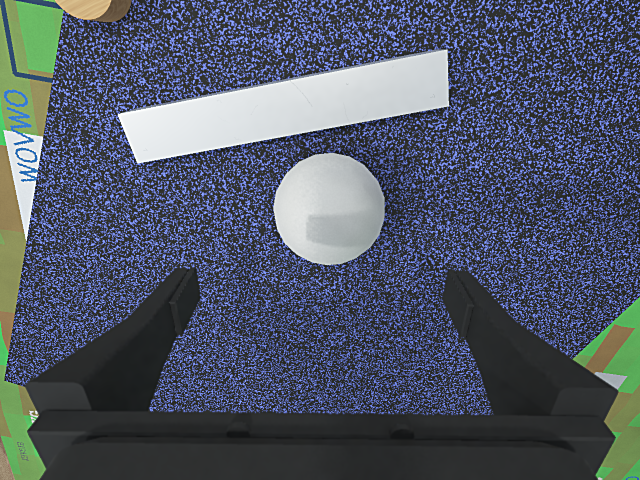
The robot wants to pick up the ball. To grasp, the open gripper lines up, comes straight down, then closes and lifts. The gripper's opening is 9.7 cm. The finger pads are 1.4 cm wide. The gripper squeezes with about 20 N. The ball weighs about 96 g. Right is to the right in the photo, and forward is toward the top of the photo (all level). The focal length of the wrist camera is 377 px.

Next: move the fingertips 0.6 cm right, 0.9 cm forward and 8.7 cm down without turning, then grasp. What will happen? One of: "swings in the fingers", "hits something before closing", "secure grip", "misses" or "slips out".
secure grip

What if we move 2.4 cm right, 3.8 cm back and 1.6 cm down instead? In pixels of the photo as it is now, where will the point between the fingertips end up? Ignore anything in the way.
(371, 332)

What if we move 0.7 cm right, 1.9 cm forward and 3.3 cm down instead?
(337, 207)

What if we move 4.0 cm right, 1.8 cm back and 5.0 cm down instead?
(397, 259)

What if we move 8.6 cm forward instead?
(322, 34)
